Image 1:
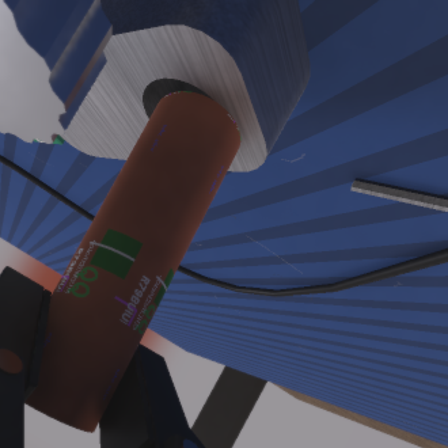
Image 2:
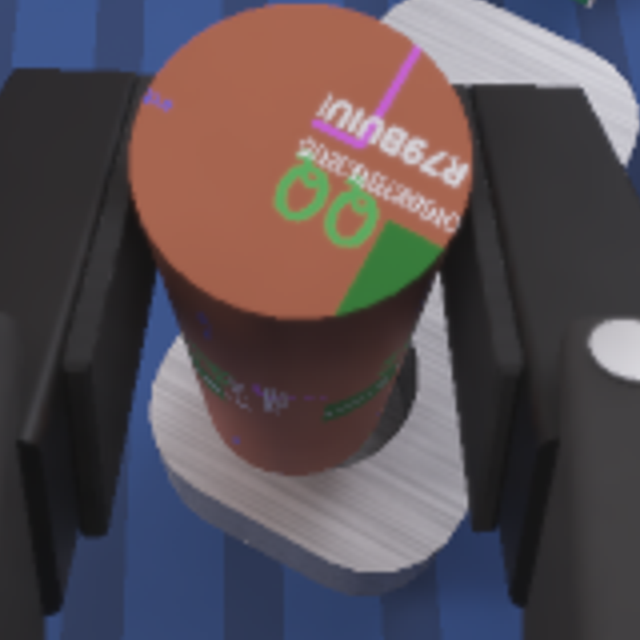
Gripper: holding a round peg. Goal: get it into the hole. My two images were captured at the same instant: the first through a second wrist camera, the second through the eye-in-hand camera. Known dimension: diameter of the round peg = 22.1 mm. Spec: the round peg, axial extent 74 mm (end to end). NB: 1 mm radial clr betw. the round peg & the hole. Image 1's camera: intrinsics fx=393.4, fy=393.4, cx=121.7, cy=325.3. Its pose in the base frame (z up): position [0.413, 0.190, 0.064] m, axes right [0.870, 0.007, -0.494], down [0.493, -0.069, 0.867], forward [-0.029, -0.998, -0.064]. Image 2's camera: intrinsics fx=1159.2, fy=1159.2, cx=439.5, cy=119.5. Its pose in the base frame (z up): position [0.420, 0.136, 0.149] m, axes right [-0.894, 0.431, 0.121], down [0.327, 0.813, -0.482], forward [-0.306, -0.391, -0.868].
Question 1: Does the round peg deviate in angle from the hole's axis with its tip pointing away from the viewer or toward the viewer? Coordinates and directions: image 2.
Away
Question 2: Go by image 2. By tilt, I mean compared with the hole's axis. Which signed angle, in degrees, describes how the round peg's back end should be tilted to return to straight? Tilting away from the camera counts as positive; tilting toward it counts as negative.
+5°
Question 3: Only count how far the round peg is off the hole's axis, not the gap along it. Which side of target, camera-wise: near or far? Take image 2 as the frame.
Near.
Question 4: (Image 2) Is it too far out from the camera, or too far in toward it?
Too far in toward the camera, 1.9 mm.
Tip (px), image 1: (196, 130)
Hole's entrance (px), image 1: (186, 120)
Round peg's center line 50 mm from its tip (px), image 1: (99, 311)
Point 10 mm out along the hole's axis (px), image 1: (165, 155)
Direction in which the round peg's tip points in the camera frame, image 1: [0.46, -0.88, 0.14]
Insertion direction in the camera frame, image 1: [0.49, -0.87, 0.06]
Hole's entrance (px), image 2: (322, 371)
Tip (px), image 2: (297, 382)
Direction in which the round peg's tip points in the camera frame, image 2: [-0.12, 0.41, 0.91]
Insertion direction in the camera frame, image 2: [-0.12, 0.48, 0.87]
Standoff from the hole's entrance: 1.1 mm
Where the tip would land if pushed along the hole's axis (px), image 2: (297, 385)
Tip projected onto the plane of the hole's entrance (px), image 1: (199, 126)
